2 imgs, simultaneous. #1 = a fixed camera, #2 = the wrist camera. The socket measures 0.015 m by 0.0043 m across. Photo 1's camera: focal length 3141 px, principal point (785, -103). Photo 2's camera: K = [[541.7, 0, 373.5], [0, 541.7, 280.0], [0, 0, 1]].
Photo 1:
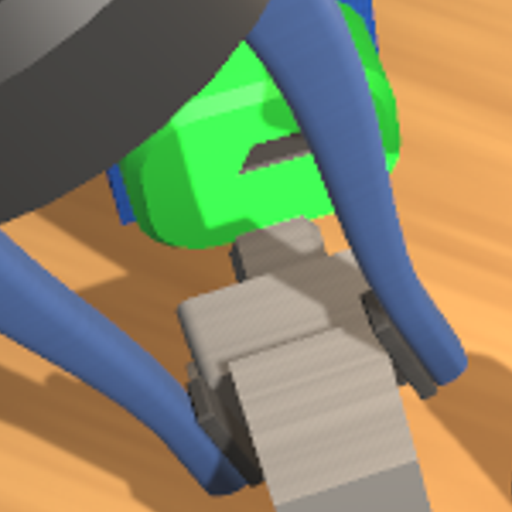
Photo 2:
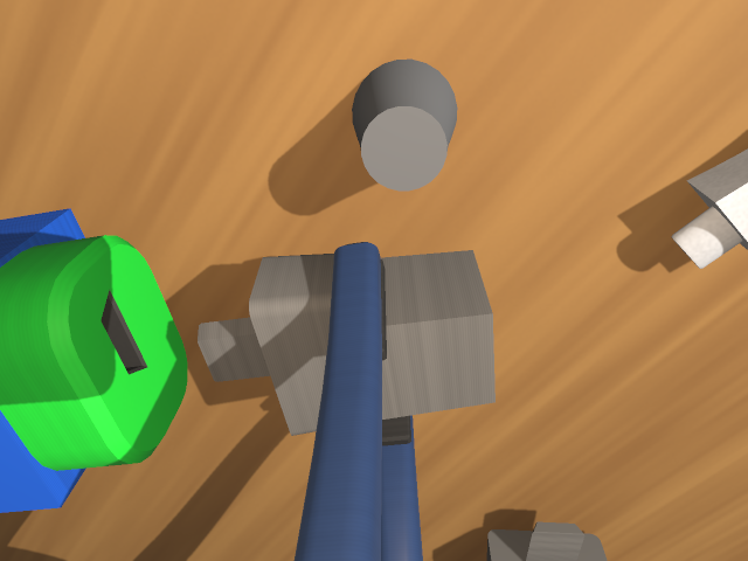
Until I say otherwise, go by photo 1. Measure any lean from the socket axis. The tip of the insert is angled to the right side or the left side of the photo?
It is angled to the right side.
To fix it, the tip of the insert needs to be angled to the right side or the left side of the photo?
It needs to be angled to the left side.
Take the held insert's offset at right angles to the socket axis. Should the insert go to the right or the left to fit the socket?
It should go to the right.
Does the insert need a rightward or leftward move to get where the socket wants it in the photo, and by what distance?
Rightward, 6.7 mm
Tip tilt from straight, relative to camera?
2° toward the camera.
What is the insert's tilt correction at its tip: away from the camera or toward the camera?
The tip needs 2° away from the camera.
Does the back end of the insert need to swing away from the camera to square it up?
No
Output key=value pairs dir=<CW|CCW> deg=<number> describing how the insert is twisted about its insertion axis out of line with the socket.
dir=CCW deg=4
